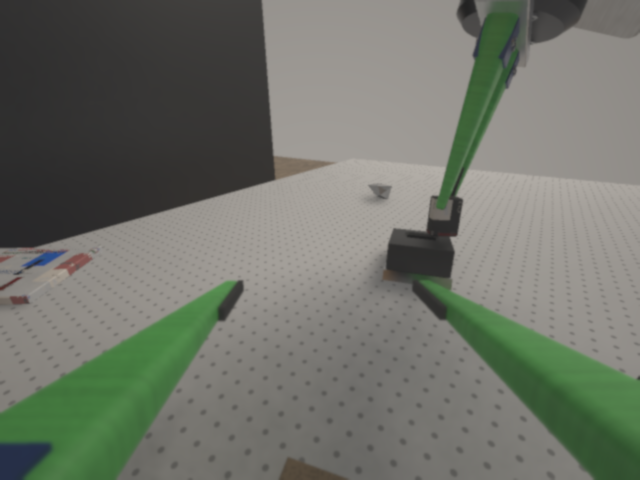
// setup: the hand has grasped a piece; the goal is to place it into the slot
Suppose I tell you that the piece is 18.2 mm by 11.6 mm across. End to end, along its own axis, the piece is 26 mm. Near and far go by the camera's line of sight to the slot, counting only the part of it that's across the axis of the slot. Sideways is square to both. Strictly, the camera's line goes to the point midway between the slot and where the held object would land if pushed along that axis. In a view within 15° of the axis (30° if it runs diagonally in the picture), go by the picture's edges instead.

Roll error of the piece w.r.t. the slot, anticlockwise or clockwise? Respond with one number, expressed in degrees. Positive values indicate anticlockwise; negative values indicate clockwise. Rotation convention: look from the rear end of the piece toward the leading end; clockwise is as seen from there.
14
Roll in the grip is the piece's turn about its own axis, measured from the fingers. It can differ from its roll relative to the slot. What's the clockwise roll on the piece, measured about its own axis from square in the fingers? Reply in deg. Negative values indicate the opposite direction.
-29
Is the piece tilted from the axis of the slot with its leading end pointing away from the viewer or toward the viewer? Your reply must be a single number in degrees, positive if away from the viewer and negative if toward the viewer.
0
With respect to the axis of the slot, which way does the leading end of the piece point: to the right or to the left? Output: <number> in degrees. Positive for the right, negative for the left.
0
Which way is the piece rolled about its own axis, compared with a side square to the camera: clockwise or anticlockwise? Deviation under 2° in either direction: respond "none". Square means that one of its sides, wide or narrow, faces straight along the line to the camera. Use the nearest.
Anticlockwise
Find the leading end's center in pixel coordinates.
[441, 234]
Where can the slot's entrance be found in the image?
[421, 235]
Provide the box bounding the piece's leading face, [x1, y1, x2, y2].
[426, 232, 456, 237]
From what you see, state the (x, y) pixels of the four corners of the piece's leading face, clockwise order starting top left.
[426, 232], [451, 233], [456, 237], [430, 235]
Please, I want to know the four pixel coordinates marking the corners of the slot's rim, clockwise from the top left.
[407, 232], [436, 235], [436, 240], [406, 236]
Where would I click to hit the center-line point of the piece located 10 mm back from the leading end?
[443, 220]
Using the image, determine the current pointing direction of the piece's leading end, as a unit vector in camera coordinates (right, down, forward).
[-0.03, 0.96, 0.29]
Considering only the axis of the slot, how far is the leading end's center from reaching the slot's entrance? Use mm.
2.5 mm
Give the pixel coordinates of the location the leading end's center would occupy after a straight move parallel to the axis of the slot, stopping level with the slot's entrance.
[440, 238]
